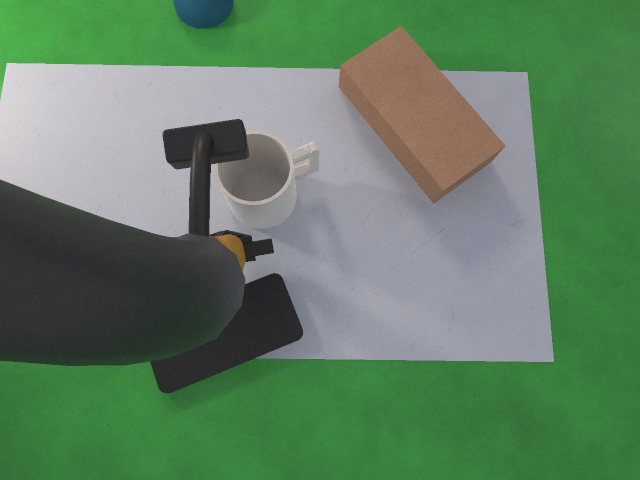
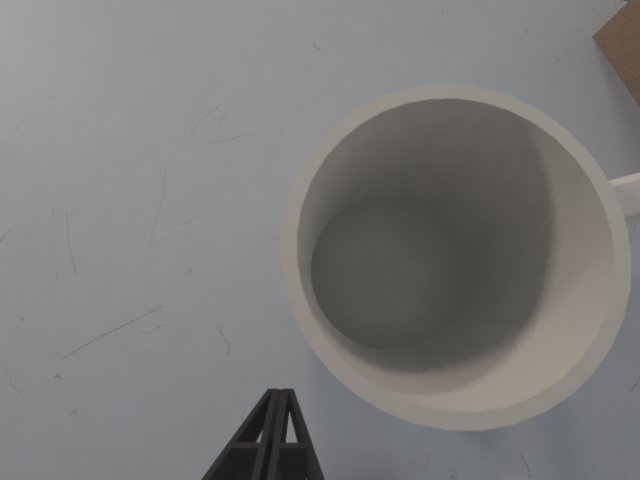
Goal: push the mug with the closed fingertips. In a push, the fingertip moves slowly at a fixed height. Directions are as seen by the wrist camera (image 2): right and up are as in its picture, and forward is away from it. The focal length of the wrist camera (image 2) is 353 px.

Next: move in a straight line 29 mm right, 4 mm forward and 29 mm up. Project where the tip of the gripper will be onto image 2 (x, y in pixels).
(365, 311)

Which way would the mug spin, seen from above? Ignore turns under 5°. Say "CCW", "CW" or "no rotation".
no rotation
